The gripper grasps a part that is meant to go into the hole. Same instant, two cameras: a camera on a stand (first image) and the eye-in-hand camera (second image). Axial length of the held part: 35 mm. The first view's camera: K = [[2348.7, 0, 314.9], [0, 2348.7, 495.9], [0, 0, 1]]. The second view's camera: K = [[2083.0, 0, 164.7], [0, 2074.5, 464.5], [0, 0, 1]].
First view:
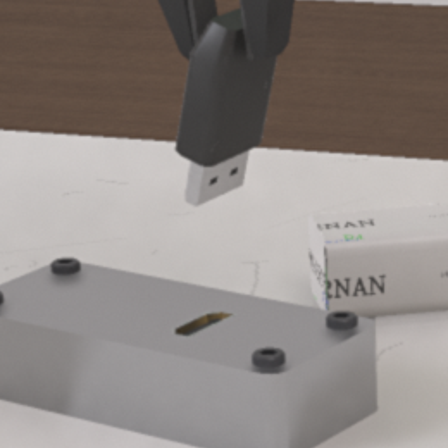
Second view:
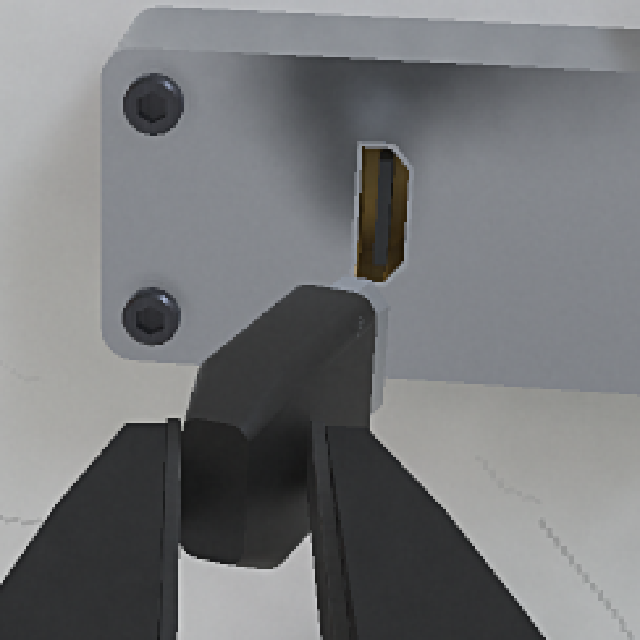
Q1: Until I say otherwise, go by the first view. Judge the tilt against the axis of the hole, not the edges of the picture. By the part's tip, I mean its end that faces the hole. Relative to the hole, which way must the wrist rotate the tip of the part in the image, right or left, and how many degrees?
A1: Right, 11.6 degrees
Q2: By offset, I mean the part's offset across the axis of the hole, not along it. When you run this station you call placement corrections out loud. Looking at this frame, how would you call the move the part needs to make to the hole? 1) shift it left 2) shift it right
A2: 1
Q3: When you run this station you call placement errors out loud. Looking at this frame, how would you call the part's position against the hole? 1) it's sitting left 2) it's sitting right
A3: 2
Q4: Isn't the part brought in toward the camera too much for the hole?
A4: No
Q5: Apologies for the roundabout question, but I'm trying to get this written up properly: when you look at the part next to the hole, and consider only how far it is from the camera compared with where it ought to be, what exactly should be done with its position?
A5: Move it closer to the camera
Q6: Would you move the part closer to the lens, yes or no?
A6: Yes
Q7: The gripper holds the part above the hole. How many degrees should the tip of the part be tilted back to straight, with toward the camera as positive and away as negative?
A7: +11.9°
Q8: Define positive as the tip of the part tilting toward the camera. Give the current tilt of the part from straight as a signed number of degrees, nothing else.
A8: -11.9
